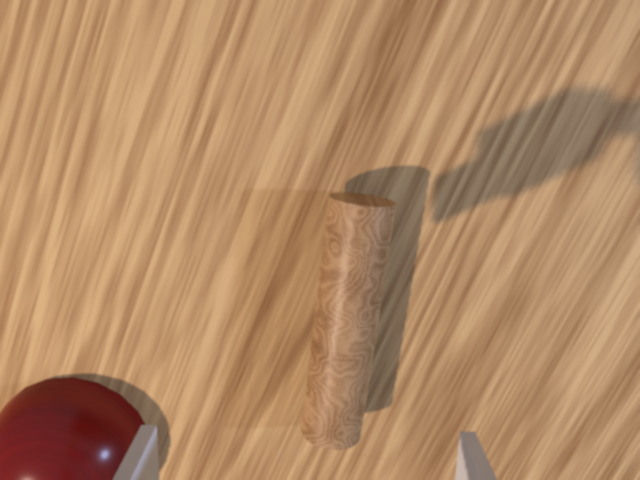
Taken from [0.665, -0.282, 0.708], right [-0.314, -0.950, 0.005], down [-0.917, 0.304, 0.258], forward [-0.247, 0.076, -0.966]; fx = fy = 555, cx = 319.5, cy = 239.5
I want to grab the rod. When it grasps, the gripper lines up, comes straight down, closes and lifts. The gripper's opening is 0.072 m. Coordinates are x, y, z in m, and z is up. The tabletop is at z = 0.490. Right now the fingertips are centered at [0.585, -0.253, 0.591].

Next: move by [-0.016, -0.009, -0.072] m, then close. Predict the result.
The fingers miss it, and close on air.

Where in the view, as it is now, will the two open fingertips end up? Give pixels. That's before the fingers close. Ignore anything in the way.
[252, 359] and [444, 363]

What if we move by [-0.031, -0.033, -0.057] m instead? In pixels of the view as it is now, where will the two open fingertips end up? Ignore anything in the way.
[324, 397] and [529, 401]

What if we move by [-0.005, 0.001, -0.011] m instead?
[173, 442] and [446, 447]

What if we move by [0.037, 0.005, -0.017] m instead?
[102, 294] and [383, 301]

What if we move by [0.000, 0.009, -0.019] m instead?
[148, 418] and [409, 423]

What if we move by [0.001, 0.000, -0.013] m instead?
[171, 417] and [443, 423]
